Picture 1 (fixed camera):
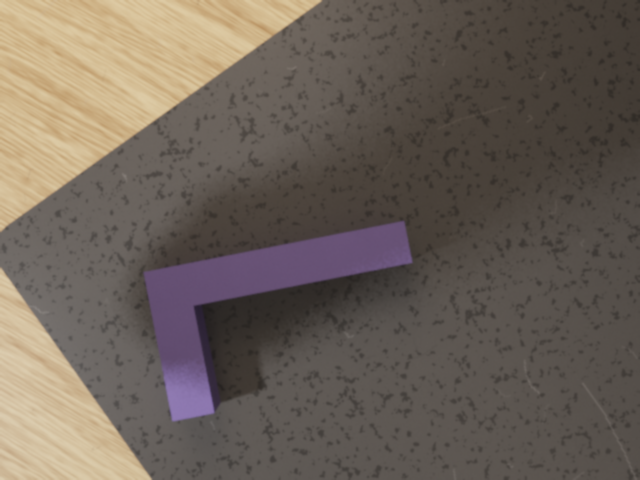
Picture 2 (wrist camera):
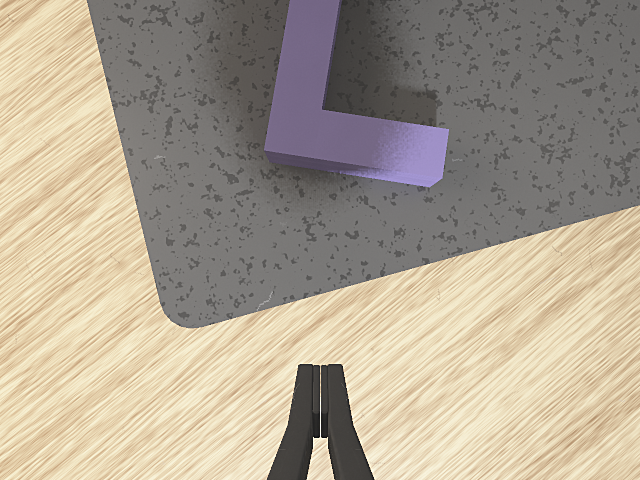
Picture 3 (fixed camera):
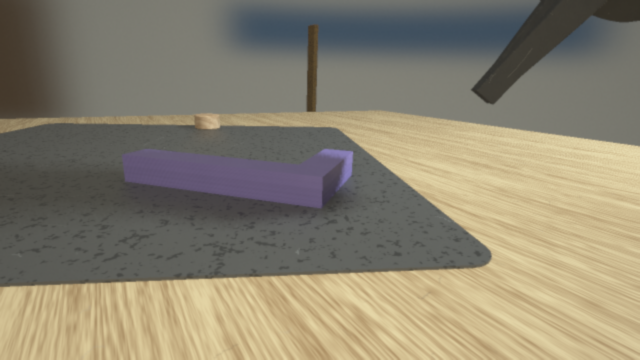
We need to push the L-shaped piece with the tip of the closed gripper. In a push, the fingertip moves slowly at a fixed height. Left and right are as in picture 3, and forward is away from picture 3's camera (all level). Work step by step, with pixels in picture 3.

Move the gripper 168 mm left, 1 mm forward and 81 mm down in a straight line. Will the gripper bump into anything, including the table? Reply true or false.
Path of the gripper's tip: (481, 97) to (215, 211)
Height above the table: 71 mm to -11 mm
After 108 mm, a finger hits the L-shaped piece at (330, 170).
Answer: true
